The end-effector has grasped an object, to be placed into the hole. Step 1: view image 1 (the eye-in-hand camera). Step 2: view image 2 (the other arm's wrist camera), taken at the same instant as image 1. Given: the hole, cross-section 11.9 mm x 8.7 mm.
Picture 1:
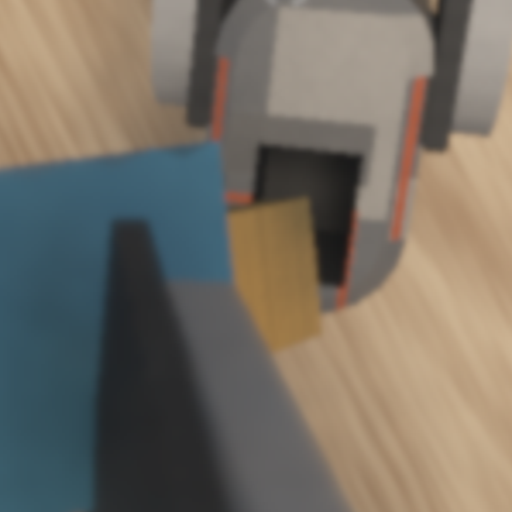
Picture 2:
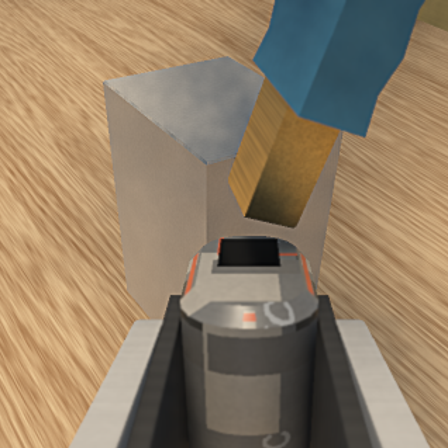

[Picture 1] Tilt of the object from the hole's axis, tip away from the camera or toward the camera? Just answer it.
away

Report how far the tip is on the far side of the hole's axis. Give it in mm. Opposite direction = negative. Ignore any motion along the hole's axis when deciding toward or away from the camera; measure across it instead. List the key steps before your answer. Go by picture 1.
Picture 1: tip at (272, 268), hole at (301, 216)
Picture 2: tip at (259, 205), hole at (249, 252)
Let g be the gap along the axis, d the offset away from picture 1's camera, and s the offset to the right in picture 1
s ≈ -1.2 mm
In picture 1 it looks 4.7 mm out along the axis: 0.29 g + 0.96 d + 0.01 s = 4.7
In picture 2 it looks 6.7 mm out along the axis: 0.94 g + 0.33 d + 0.05 s = 6.7
Solving: g = 6.1 mm, d = 3.1 mm
Final answer: +3.1

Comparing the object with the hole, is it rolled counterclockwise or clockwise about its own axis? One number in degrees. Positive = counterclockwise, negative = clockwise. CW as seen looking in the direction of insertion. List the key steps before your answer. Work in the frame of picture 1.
Across its tip, its midline runs from (265, 204) to (279, 331)
Matched to the hole, that would run from (282, 205) to (262, 330)
So it's rolled about 16° counterclockwise
Final answer: +16

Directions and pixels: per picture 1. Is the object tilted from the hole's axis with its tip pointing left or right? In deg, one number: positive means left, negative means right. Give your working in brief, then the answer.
Tip at (272, 268)
30 mm back along its center line: (79, 325)
If it were straight, that would be at (228, 415)
The difference has a component of 169.3 px left
At about 15.53 px/mm, that's 169.3 / 15.53 = 10.9 mm
Its tail end leans asin(10.9 / 30) = 21° that way, so its tip points right
Final answer: -21
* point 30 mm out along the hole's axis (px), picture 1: (268, 343)
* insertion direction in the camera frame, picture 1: [0.29, -0.34, 0.89]
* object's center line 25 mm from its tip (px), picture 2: (333, 24)
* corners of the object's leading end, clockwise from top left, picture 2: (228, 182), (273, 194), (293, 228), (244, 217)
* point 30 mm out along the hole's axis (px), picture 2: (248, 18)
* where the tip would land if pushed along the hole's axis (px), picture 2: (259, 245)
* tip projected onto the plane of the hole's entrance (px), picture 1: (278, 246)

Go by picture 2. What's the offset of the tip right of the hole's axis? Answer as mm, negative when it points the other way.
+1.5

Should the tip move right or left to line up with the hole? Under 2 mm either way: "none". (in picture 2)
none
